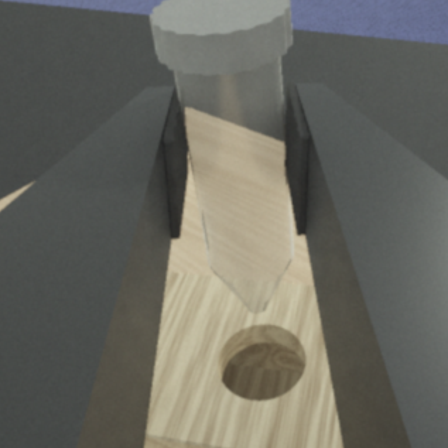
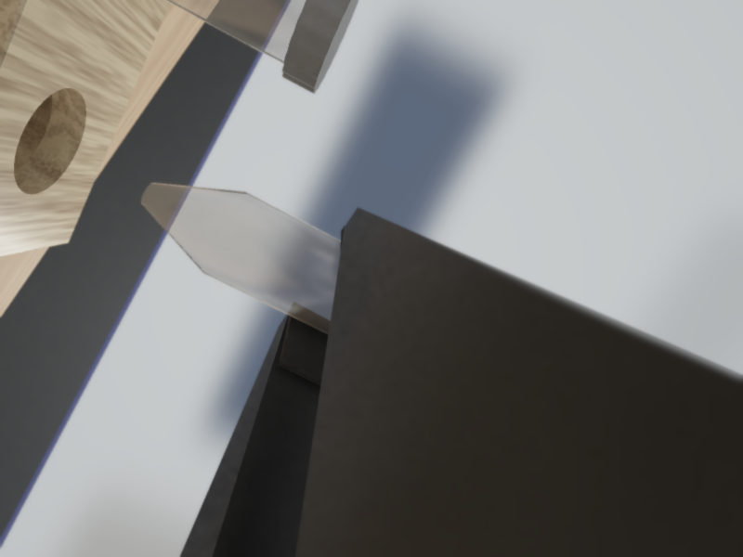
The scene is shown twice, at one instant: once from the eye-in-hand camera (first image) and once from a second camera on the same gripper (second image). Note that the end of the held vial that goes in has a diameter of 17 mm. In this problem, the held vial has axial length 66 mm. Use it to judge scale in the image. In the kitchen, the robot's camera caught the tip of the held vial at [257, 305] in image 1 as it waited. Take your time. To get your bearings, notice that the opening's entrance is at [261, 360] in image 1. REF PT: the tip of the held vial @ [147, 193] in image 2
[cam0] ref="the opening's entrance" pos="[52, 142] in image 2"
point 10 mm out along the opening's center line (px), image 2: [108, 168]

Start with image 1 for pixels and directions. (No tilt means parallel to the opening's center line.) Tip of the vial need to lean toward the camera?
Yes

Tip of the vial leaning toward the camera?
No
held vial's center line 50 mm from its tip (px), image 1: [231, 97]
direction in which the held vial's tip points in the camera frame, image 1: [0.09, 0.85, 0.51]
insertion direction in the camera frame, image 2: [-0.89, -0.42, -0.17]
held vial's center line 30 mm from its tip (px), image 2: [297, 269]
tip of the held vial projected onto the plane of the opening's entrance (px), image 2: [50, 147]

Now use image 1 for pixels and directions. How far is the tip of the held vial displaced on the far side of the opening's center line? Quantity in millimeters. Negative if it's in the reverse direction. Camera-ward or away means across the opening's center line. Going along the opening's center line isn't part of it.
-1

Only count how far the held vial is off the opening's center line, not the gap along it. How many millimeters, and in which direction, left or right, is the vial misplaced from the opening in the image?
1 mm, right
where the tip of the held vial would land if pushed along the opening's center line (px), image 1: [265, 361]

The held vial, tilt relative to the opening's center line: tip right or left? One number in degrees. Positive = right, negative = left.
-1
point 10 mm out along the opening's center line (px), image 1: [256, 329]
